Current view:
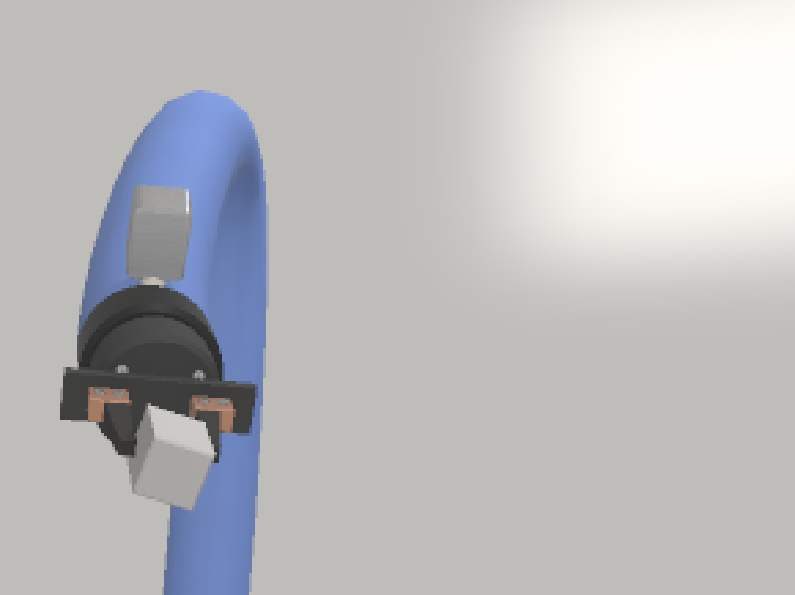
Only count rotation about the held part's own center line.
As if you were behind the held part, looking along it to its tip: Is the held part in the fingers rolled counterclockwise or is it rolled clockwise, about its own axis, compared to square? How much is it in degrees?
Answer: 14° counterclockwise
